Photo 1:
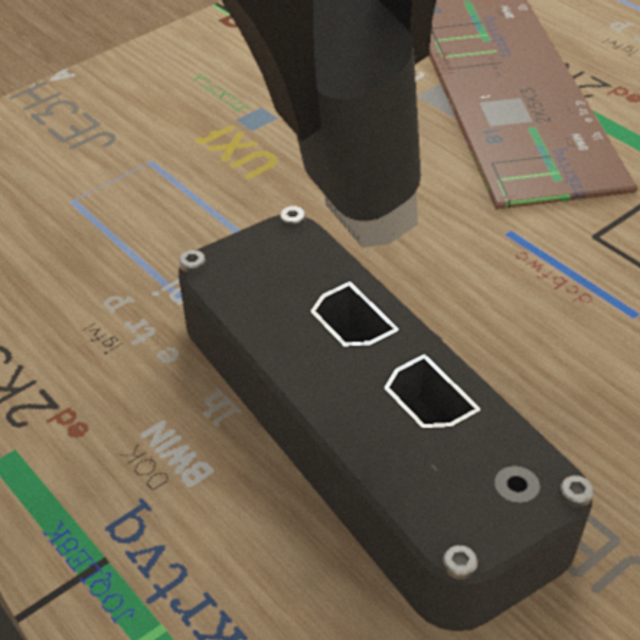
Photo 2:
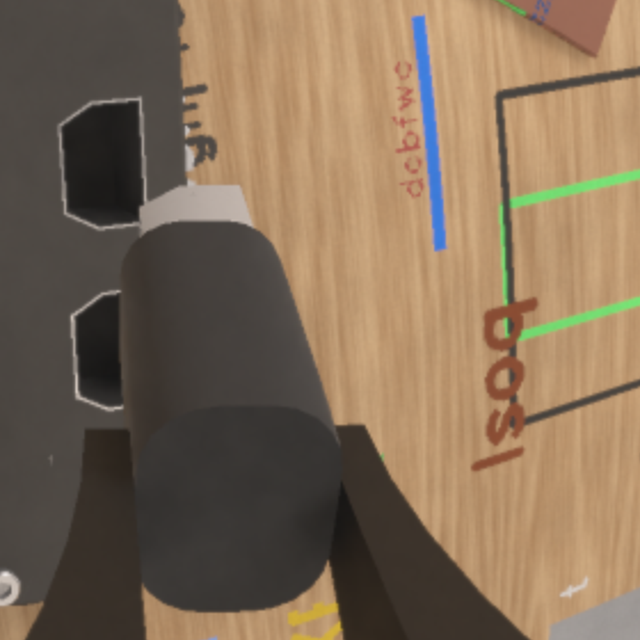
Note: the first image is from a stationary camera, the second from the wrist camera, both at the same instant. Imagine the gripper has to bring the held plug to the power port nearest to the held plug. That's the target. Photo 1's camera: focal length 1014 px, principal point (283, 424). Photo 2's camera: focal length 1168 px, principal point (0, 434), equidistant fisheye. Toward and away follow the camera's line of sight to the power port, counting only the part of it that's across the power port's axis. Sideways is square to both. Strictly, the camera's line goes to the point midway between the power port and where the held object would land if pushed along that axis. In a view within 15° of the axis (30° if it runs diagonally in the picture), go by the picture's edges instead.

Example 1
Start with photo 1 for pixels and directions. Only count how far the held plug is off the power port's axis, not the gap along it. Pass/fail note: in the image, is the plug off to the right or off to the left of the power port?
Off to the right
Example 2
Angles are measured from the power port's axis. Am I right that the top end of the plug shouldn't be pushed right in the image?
No
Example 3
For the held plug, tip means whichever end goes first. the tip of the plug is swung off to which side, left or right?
right
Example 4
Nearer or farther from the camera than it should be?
nearer
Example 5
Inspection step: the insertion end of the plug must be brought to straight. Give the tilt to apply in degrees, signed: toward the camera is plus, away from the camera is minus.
19°
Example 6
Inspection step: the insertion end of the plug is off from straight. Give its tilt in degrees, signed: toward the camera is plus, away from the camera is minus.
-19°
